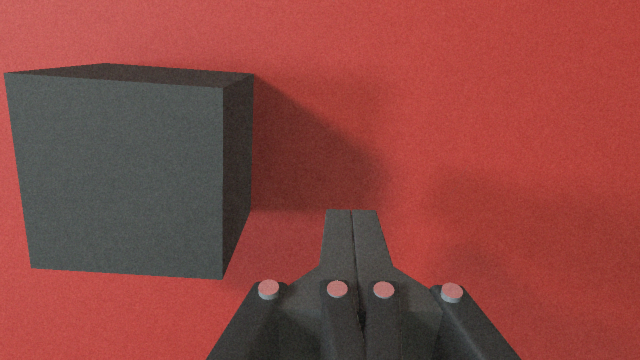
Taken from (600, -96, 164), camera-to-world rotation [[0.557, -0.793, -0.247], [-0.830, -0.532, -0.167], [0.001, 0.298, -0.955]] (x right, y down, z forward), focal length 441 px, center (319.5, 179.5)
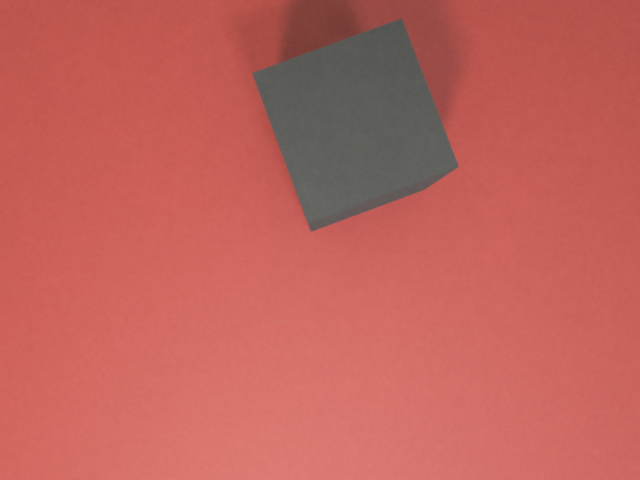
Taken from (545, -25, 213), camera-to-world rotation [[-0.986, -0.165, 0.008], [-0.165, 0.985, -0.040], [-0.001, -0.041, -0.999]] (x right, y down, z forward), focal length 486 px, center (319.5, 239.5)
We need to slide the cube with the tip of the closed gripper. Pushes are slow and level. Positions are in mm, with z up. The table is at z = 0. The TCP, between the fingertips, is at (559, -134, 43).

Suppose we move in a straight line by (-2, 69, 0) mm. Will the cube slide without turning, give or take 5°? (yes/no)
no

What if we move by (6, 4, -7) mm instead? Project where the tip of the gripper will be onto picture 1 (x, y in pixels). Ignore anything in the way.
(349, 203)

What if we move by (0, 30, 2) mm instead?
(262, 183)

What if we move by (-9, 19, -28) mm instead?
(286, 194)

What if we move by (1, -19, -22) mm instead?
(391, 234)

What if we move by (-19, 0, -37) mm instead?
(315, 231)
